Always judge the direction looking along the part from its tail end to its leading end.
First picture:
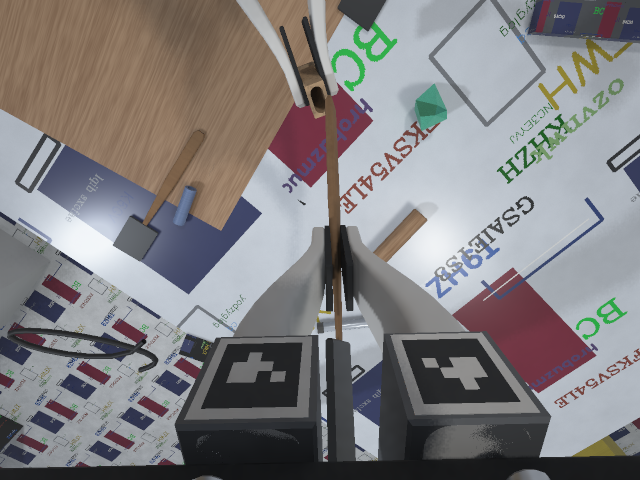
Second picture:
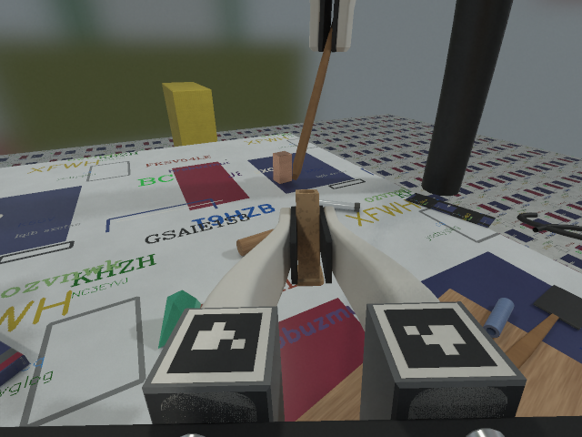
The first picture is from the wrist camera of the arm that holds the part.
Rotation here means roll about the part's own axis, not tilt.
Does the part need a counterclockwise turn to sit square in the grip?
No
